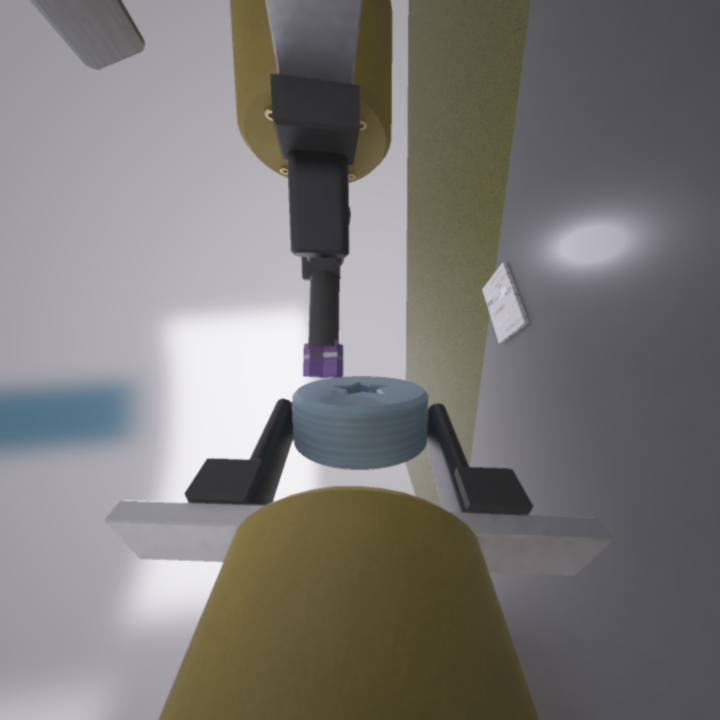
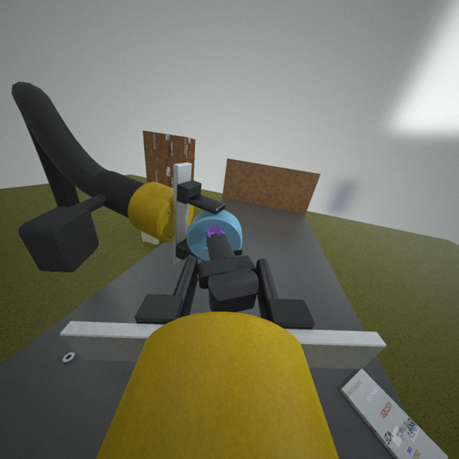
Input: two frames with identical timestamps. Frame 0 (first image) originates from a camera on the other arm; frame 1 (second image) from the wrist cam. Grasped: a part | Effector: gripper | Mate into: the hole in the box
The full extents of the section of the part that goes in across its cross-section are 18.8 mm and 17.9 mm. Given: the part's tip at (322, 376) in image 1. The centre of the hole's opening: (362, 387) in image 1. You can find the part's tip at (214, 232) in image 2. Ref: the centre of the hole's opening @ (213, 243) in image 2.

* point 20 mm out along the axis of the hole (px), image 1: (361, 344)
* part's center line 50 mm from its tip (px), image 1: (325, 272)
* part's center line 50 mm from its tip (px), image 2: (225, 268)
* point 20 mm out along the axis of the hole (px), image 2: (211, 255)
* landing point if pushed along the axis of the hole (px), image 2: (215, 229)
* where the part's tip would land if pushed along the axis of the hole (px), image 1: (323, 388)
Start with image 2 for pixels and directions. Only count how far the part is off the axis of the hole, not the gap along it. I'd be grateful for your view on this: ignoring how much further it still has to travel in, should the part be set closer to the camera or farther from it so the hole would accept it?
farther
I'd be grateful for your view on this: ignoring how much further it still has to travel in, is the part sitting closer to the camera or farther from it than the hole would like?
closer
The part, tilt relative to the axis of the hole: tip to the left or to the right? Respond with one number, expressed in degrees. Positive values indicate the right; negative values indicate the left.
-15.2
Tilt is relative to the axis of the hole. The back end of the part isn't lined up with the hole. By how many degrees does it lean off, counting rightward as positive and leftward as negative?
+15.2°
